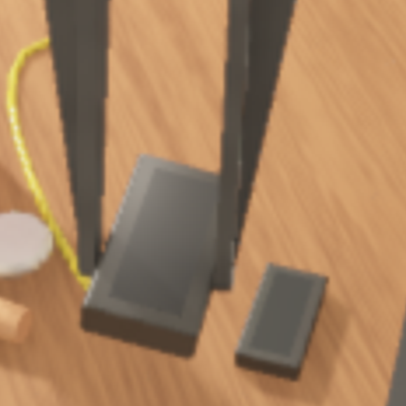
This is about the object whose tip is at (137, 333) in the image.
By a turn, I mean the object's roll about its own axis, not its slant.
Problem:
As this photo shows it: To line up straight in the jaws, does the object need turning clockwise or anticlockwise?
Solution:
anticlockwise
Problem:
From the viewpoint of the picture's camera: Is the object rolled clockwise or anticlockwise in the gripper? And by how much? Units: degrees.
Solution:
9 degrees clockwise
